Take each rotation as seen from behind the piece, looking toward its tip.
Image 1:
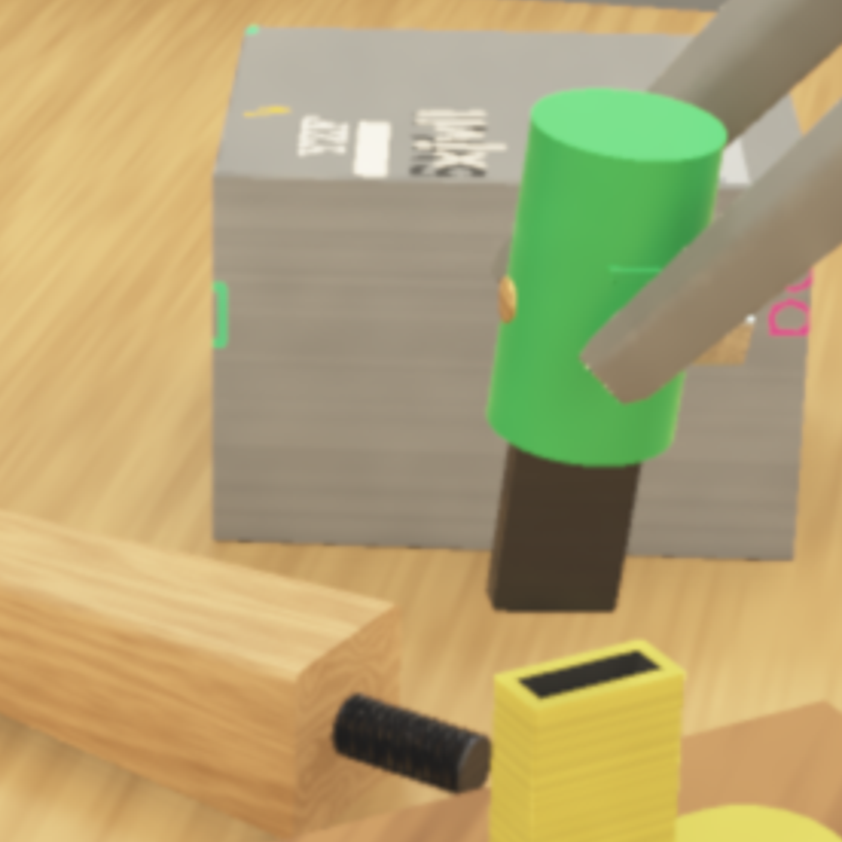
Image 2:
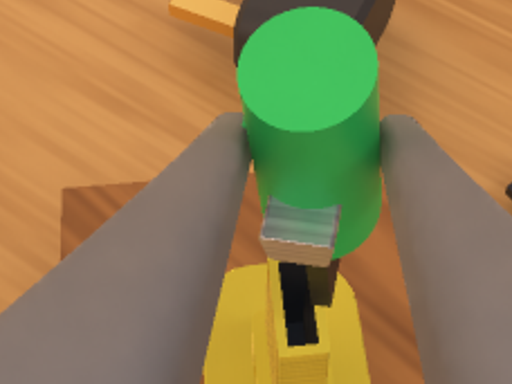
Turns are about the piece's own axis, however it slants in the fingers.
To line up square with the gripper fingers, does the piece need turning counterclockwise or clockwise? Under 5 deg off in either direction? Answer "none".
Counterclockwise
